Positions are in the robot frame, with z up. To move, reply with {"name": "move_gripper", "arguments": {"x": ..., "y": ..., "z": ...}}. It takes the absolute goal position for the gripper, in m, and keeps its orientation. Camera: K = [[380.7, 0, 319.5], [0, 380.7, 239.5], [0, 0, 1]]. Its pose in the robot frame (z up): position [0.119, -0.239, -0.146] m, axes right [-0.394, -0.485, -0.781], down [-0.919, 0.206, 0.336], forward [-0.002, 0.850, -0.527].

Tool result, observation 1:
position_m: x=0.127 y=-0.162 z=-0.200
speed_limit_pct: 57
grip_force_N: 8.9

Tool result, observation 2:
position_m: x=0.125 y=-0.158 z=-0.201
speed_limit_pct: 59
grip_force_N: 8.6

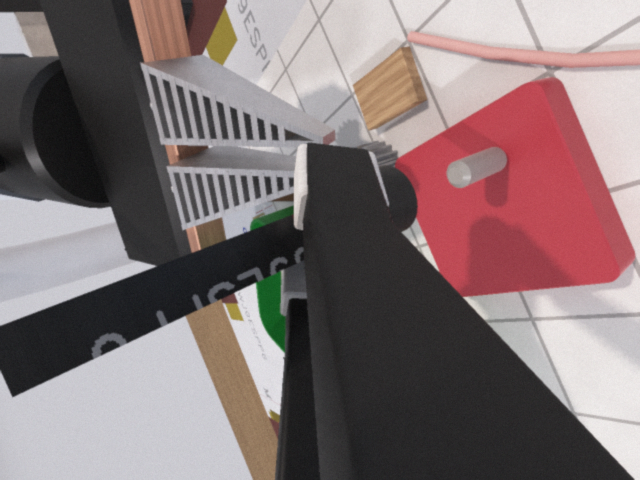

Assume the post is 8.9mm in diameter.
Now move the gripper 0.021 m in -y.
{"name": "move_gripper", "arguments": {"x": 0.125, "y": -0.179, "z": -0.201}}
